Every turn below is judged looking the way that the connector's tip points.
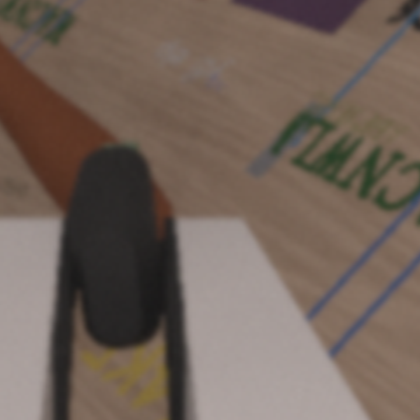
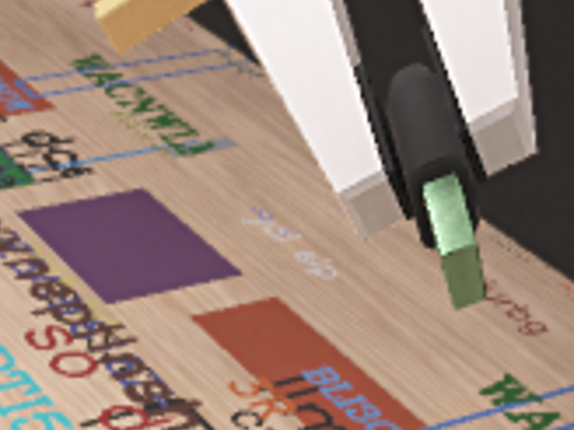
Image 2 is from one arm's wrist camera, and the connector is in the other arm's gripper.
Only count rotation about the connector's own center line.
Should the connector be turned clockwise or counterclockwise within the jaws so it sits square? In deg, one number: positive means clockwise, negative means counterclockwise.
7

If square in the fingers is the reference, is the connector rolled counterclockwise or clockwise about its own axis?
Counterclockwise
